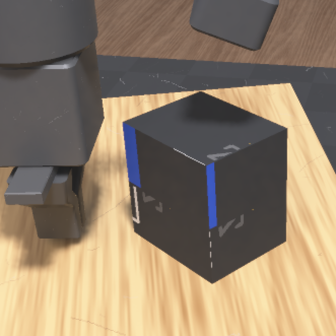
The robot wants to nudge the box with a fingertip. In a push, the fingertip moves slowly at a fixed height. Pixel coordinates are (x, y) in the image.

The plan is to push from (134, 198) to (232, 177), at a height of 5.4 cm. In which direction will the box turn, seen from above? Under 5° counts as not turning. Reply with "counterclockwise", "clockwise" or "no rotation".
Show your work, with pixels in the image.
In the image, it goes mostly right.
The center of mass is at (206, 183). Projected to the push's height, it's at (204, 141).
The push's line passes below the center of mass.
Pushing right, below the center of mass, turns it counterclockwise.
Answer: counterclockwise
